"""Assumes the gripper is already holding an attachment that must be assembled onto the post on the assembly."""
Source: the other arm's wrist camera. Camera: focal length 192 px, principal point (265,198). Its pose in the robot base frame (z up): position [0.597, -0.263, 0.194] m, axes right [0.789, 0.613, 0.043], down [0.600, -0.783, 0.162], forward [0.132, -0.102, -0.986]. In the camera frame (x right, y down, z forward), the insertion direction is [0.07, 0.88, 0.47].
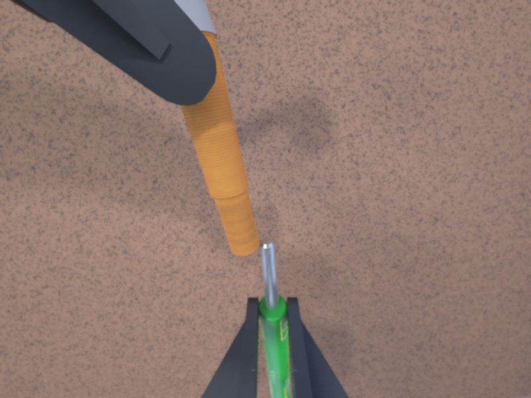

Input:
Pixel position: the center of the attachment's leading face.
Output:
(245,245)

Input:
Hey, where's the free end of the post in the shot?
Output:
(266,240)

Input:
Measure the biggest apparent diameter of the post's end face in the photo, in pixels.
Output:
11 px

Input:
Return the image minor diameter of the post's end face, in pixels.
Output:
7 px

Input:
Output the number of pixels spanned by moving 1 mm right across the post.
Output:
2.9

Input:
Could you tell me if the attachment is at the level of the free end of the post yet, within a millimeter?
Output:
yes

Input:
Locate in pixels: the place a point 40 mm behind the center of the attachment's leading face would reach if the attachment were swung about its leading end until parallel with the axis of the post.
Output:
(224,113)

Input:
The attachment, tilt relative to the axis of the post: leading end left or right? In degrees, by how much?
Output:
right, 5.1 degrees

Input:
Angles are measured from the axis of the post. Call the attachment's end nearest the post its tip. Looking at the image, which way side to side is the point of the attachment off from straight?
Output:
Right

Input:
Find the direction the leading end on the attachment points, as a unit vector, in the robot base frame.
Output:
[0.71, -0.63, -0.32]

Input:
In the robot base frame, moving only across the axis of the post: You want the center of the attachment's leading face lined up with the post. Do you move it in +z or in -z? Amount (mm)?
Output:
-z, 1.8 mm

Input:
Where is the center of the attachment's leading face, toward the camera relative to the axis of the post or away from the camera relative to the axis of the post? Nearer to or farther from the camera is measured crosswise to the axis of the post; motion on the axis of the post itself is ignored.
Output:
toward

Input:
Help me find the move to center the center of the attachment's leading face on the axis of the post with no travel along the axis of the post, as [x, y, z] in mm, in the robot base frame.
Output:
[4.8, 5.4, -1.8]

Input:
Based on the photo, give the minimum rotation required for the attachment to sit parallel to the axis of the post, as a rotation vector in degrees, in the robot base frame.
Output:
[-1, 1, -5]
